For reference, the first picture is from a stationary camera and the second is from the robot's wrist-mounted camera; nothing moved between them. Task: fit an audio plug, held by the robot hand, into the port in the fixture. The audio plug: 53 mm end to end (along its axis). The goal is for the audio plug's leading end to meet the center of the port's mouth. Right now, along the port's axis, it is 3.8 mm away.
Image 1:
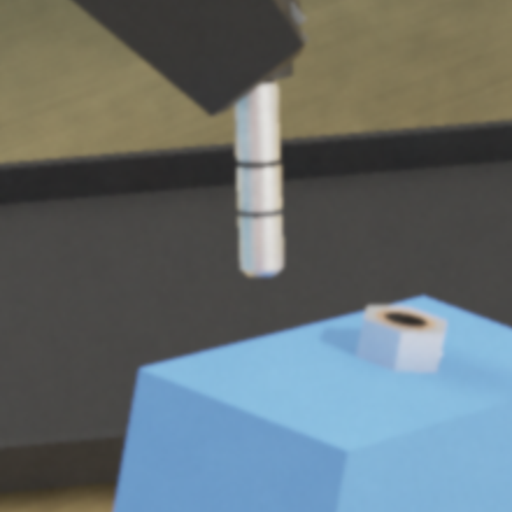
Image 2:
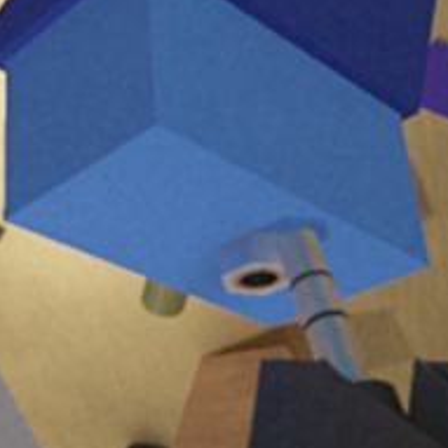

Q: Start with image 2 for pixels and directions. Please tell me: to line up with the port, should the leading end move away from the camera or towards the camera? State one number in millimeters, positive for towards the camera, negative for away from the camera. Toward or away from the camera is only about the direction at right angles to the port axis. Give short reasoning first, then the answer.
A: Image 2: leading end at [293, 237], port at [259, 279]
Image 1: leading end at [262, 273], port at [405, 319]
Let g be the gap along the axis, d the offset away from image 2's camera, and s the offset to the right in image 2
s ≈ 6.4 mm
In image 2 it looks -5.9 mm out along the axis: 0.9 g + 0.43 d - 0.01 s = -5.9
In image 1 it looks -22.5 mm across the axis (right is positive): 0.92 d - 0.4 s = -22.5
Solving: g = 3.9 mm, d = -21.7 mm
Final answer: -21.7
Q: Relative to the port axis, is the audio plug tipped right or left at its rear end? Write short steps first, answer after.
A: Leading end at [293, 237]
20 mm back along its center line: [333, 342]
If it were straight, that would be at [309, 355]
The difference has a component of 24.4 px right
At about 7.11 px/mm, that's 24.4 / 7.11 = 3.4 mm
Its rear end leans asin(3.4 / 20) = 10° that way, so its leading end points left
Final answer: Right
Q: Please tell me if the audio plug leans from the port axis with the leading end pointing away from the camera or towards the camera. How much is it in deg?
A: Away, 9°
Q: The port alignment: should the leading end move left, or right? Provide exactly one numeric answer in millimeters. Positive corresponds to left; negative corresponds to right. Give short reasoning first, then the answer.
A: Leading end at [293, 237], port at [259, 279]
Gap along the axis ≈ 3.8 mm
Pushed straight in, it lands at [291, 216]
Its miss has a component of 39.3 px right
Scale that way ≈ 6.11 px/mm
Offset = 39.3 / 6.11 = 6.4 mm
Final answer: 6.4
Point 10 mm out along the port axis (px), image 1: [417, 257]
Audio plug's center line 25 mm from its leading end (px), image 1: [256, 109]
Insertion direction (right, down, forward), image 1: [-0.21, 0.96, 0.20]
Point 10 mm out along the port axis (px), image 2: [264, 330]
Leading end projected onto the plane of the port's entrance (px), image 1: [257, 297]
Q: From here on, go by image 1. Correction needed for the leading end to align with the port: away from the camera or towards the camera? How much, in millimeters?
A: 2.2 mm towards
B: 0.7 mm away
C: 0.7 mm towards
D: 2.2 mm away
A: D
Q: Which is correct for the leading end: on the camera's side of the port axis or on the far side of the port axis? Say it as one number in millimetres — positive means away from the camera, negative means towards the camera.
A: -2.2
